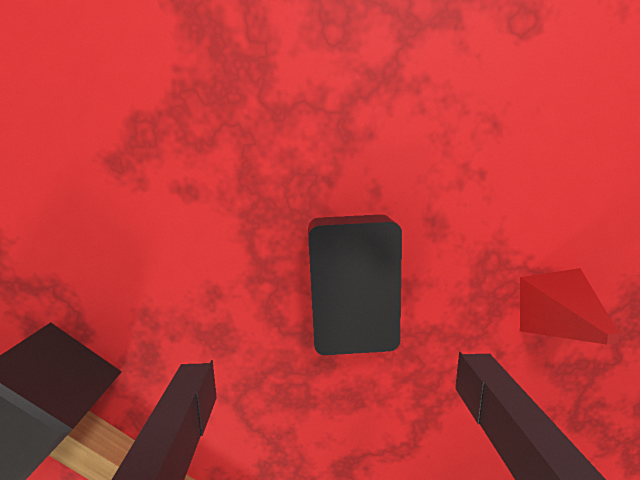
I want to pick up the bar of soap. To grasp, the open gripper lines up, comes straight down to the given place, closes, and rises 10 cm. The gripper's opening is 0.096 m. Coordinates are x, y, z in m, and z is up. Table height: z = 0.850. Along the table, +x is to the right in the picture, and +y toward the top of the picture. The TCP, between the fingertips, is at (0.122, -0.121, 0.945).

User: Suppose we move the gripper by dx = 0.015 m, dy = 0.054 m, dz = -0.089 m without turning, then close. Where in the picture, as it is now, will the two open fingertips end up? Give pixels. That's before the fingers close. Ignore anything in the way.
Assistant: (272, 206) and (427, 203)

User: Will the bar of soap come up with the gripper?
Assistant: No
